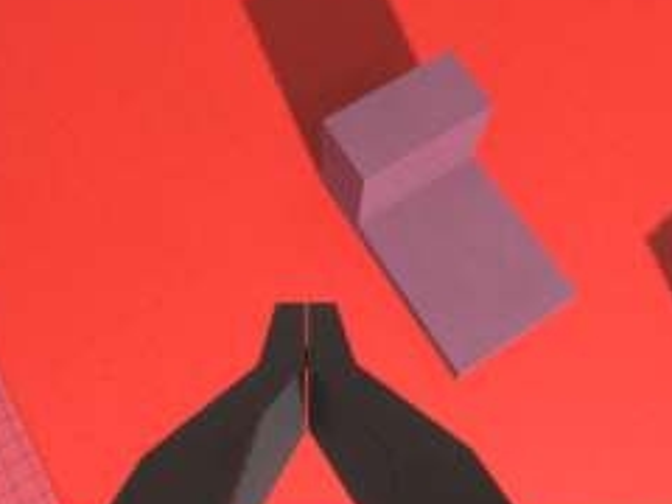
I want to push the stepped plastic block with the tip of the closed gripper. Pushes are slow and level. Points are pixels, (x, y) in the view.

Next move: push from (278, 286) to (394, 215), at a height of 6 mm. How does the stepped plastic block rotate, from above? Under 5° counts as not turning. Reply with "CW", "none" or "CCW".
none
